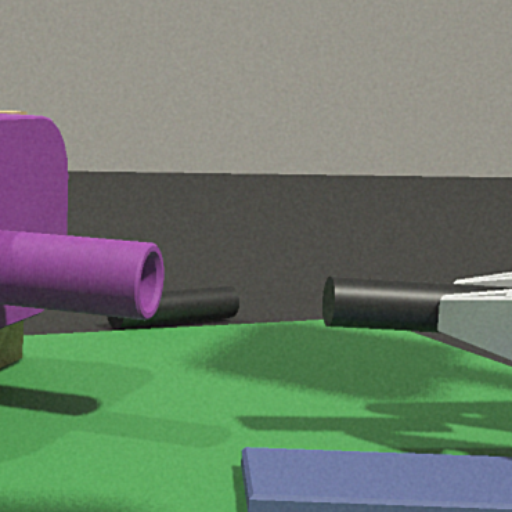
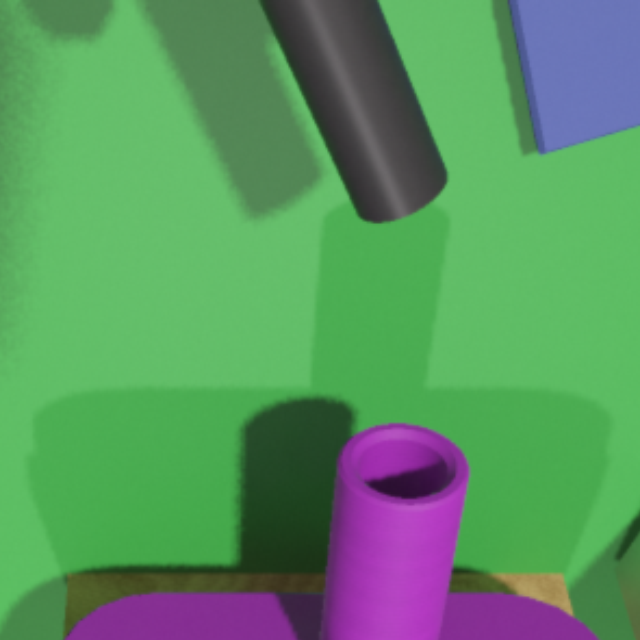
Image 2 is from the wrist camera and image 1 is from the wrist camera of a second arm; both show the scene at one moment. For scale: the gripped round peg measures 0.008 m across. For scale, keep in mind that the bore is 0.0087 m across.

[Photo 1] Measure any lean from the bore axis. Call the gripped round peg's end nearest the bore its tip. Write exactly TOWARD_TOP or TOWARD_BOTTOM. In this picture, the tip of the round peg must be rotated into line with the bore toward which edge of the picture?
TOWARD_TOP
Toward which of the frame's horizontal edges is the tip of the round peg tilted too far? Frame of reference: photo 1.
Toward the bottom edge
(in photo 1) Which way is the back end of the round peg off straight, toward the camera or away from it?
Away from the camera, by 26°.
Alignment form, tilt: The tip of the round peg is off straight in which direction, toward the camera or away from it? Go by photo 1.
The tip is off straight by 26° toward the camera.
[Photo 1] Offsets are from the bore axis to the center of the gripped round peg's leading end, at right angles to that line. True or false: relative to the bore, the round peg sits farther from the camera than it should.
True
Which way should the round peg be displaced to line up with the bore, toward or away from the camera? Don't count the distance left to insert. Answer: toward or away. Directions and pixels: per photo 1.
toward
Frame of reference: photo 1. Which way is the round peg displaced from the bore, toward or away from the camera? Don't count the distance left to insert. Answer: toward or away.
away
